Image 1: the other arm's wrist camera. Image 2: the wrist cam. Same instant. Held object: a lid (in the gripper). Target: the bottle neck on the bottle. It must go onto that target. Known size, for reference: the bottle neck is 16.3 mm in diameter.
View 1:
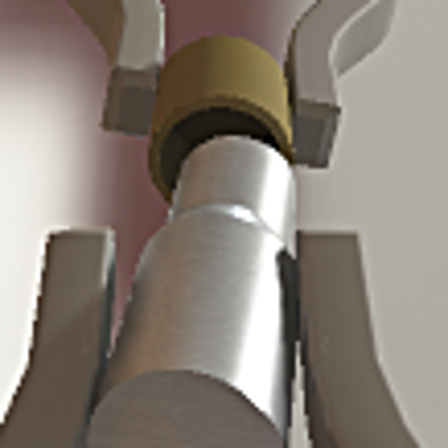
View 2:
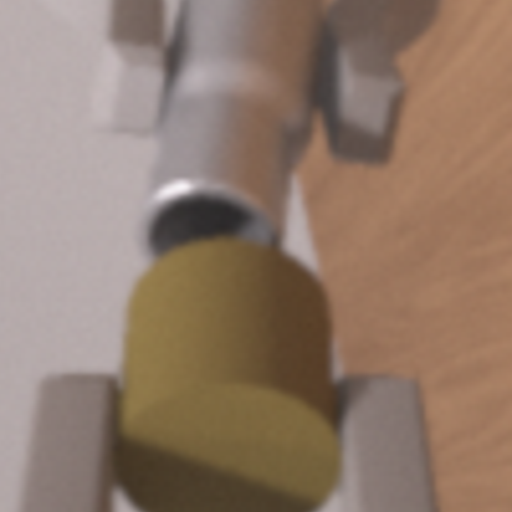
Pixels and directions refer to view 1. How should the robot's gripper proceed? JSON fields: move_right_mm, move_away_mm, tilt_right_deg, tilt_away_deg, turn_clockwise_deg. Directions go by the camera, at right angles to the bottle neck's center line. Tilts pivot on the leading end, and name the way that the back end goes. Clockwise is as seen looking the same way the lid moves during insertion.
{"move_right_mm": 3.1, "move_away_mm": -1.8, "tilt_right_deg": 7, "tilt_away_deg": 0, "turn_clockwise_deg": 0}
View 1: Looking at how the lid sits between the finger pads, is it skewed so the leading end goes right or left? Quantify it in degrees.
0.0 degrees
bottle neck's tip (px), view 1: (237,188)
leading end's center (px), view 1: (220,161)
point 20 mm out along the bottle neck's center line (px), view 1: (252,111)
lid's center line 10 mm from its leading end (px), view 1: (221,123)
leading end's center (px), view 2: (228,313)
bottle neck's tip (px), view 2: (209,243)
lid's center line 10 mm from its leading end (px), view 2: (228,394)
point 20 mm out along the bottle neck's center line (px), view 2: (180,396)
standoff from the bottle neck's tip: 7.7 mm
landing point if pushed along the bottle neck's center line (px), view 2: (237,258)
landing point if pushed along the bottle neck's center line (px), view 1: (213,193)
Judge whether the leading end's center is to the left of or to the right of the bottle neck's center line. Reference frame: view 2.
right
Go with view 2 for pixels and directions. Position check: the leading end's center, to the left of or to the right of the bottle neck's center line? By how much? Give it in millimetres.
right, 3.3 mm
